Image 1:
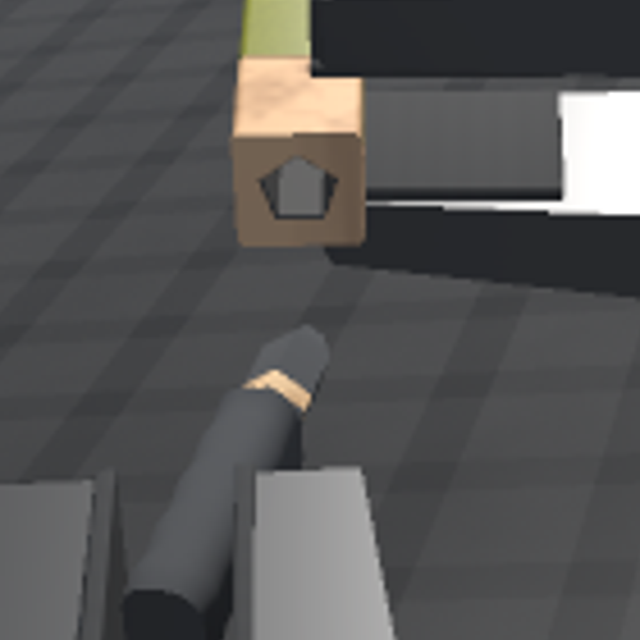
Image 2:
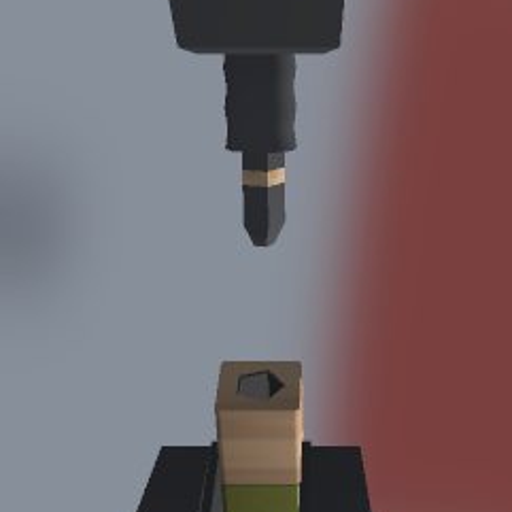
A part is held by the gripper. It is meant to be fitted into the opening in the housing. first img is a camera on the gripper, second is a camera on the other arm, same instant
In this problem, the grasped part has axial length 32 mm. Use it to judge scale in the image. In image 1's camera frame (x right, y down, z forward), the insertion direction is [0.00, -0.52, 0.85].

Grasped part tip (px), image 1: [307, 338]
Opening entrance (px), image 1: [298, 190]
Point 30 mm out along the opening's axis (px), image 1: [288, 421]
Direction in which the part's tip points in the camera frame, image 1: [0.26, -0.50, 0.83]
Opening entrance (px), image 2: [259, 385]
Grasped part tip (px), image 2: [263, 244]
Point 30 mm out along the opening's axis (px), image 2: [248, 179]
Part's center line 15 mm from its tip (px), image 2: [260, 116]
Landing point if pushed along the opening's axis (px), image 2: [269, 391]
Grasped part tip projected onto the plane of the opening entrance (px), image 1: [313, 175]
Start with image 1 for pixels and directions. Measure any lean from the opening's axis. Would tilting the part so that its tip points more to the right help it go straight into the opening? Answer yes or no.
no
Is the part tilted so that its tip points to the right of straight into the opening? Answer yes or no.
yes
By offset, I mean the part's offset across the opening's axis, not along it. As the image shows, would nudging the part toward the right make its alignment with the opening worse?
Yes
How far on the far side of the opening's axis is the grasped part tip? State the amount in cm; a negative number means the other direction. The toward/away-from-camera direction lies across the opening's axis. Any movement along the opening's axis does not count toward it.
-0.15
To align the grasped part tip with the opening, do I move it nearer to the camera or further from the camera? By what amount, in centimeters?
0.15 cm further
